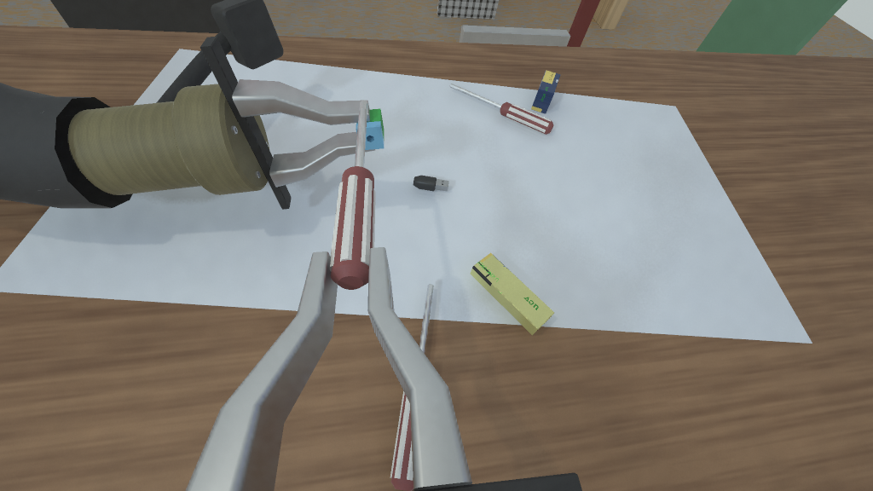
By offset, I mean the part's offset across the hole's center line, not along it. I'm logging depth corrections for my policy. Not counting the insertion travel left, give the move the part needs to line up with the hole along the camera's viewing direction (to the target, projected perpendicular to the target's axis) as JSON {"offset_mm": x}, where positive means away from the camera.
{"offset_mm": 26.1}
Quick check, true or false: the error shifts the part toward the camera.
True
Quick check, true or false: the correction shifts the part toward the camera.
False
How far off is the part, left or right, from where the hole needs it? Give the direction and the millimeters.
5.3 mm left
